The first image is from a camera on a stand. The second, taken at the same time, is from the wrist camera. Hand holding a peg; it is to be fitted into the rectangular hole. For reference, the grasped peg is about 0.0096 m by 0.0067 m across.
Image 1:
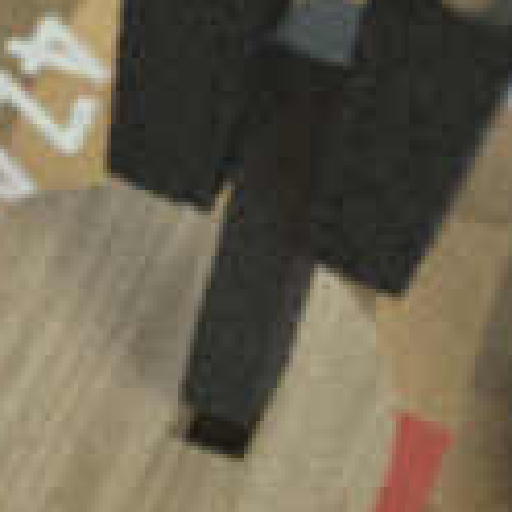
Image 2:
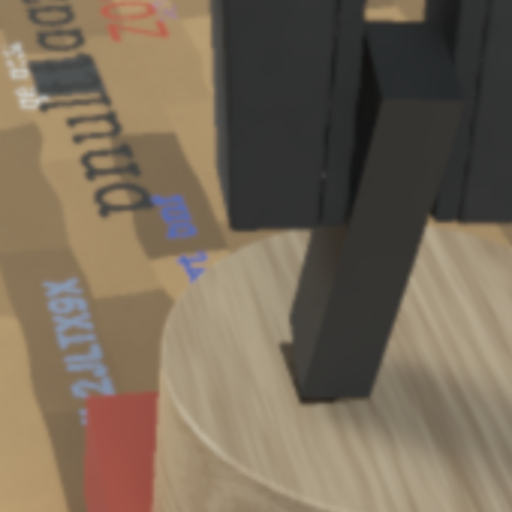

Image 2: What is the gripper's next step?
Tilt the peg's rear end 6° left and 12° away from the camera, pivoting on its lower end. Twist it 5° counterclockwise, as seen from its rear end. Move the peg 0.9 mm away from the camera. Then push it straight in.
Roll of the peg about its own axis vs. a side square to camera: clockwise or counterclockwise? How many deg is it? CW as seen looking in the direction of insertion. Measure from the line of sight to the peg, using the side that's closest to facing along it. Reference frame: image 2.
Counterclockwise, 21°
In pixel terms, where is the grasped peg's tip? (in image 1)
[232, 385]
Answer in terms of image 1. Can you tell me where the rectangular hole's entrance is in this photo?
[224, 409]
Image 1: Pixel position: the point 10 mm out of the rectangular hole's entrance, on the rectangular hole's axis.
[243, 340]
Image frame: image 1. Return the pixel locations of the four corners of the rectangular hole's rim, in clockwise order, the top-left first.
[207, 356], [279, 382], [241, 463], [168, 436]
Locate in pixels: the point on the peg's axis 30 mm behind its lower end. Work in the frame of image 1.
[308, 100]
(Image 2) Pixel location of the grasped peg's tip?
[328, 356]
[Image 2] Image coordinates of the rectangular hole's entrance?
[323, 370]
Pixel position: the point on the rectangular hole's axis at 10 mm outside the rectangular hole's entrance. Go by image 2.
[333, 285]
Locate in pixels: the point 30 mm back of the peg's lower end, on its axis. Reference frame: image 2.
[395, 124]
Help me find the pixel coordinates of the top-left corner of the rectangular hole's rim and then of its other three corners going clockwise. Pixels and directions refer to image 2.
[277, 342], [345, 336], [371, 399], [300, 405]
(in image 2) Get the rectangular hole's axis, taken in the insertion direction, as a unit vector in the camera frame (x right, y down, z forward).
[0.05, 0.87, 0.49]
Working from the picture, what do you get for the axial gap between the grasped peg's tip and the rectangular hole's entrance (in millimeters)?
2.4 mm
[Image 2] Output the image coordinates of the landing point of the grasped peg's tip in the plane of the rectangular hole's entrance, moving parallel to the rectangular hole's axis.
[326, 376]
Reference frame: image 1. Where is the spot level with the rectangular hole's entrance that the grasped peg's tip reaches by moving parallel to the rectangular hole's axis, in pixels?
[227, 401]
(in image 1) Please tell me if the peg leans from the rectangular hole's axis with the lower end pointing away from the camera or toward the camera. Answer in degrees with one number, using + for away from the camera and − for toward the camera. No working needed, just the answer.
-14
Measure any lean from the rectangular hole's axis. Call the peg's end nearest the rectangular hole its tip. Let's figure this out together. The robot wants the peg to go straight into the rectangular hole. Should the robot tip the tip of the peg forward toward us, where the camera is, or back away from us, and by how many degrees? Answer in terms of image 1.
Back away from us, 14 degrees.
